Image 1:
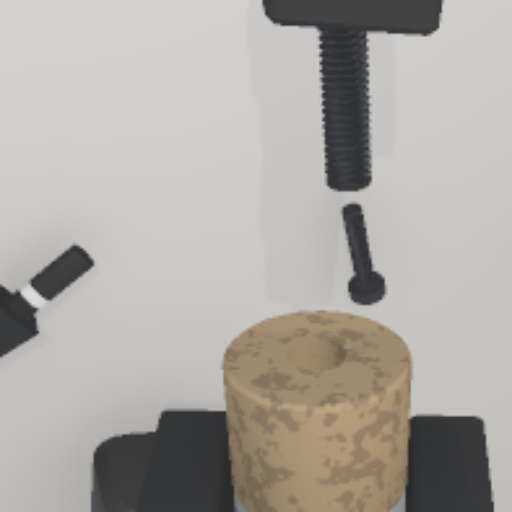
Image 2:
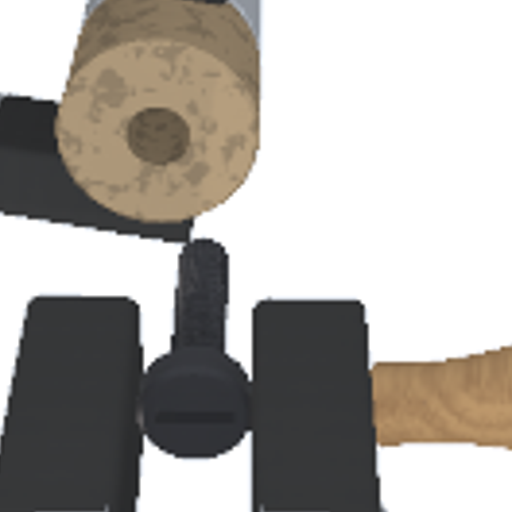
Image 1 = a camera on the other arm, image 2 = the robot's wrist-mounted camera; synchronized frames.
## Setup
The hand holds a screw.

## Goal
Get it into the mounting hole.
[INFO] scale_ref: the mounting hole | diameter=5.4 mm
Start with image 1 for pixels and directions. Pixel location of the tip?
(348, 183)
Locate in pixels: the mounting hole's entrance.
(317, 354)
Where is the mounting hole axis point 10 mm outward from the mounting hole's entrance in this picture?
(315, 253)
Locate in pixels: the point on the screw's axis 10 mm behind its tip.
(344, 63)
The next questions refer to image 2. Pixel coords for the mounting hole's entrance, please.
(158, 136)
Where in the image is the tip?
(203, 258)
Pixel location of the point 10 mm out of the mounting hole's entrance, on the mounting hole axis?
(150, 193)
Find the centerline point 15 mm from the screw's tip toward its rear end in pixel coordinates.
(197, 363)
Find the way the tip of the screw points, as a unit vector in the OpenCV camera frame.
[-0.01, -0.51, 0.86]
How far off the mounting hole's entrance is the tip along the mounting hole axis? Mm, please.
14.3 mm
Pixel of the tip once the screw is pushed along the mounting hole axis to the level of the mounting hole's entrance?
(209, 172)
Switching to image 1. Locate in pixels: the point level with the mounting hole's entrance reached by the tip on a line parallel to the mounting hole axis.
(348, 329)
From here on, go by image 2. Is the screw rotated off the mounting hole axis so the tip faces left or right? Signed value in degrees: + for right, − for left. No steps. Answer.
0
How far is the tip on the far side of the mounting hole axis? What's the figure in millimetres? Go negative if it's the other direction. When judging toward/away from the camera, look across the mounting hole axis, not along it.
2.9
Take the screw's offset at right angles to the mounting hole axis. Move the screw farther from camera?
No
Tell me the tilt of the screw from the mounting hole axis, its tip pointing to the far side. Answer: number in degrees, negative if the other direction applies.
2
